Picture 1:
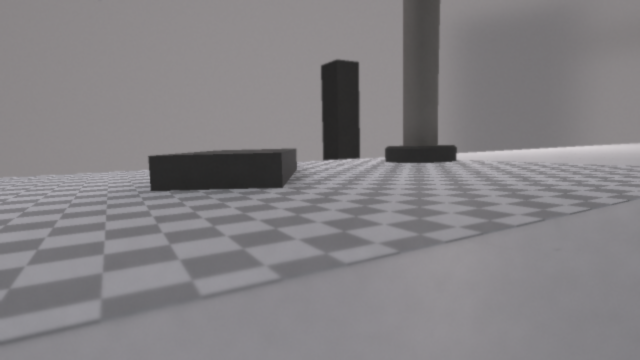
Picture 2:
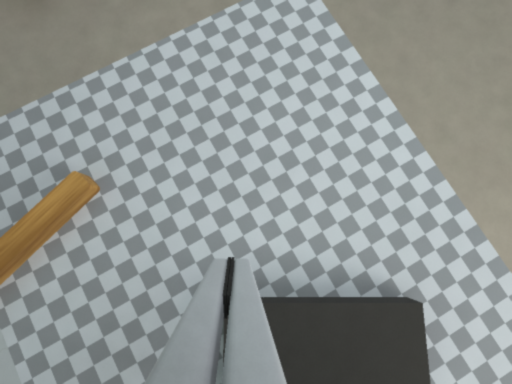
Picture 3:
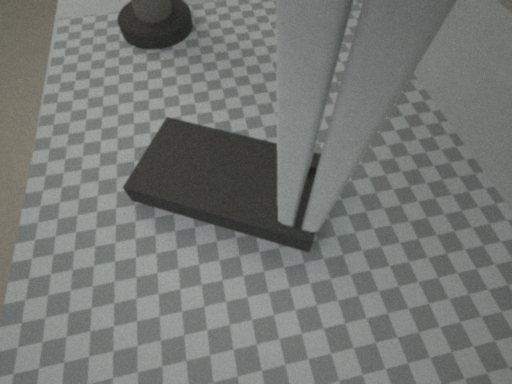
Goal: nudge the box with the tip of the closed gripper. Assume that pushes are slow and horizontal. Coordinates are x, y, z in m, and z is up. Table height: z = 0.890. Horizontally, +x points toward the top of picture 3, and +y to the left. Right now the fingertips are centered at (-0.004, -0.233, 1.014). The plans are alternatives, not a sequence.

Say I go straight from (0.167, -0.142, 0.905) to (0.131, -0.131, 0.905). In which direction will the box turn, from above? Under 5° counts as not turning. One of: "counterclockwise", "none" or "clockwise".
counterclockwise

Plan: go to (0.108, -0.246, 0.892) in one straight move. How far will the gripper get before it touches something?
About 0.135 m

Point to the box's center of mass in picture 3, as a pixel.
(231, 179)

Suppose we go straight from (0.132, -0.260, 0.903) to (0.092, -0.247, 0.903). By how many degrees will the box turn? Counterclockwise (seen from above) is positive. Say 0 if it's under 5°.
-14

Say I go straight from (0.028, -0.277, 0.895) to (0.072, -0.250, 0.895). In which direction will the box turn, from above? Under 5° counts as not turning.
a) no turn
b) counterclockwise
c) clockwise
b

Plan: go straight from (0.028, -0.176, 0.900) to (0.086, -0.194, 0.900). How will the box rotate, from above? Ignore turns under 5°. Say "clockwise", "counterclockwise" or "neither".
neither

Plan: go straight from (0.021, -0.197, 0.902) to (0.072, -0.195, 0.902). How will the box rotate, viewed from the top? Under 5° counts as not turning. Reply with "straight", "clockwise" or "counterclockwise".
straight

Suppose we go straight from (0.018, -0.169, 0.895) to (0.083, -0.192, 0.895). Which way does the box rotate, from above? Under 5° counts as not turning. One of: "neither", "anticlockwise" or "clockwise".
neither

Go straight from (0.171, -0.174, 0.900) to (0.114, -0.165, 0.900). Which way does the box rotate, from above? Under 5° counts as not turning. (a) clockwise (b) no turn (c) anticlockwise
c

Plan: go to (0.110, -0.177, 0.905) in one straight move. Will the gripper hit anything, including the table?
Yes

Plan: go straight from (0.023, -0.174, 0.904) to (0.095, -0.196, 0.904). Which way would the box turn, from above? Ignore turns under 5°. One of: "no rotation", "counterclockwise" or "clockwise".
no rotation

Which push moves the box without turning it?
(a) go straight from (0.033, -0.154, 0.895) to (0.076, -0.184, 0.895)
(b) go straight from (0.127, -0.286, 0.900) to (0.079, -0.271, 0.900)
(a)
